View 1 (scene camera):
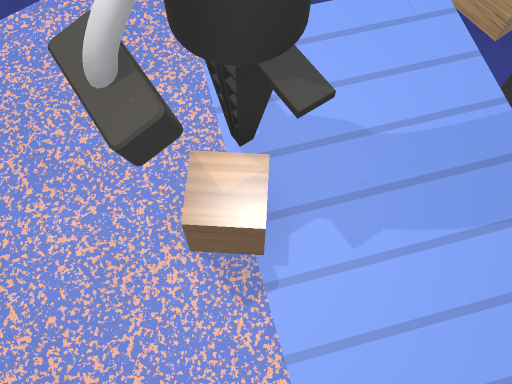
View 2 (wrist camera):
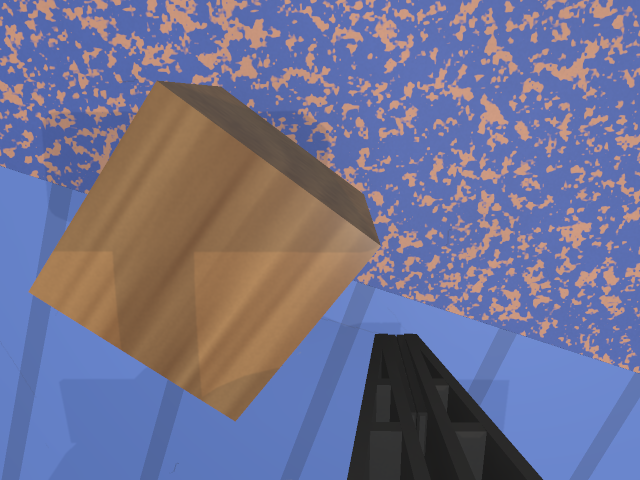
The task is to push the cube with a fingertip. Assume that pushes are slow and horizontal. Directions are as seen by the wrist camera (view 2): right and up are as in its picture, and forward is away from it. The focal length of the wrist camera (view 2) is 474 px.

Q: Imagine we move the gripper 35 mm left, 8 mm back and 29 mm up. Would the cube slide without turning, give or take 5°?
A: Yes

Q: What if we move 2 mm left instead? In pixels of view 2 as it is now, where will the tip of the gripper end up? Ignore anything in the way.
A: (389, 351)

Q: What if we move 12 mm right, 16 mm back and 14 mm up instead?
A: (448, 313)

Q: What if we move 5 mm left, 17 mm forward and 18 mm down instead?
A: (371, 394)
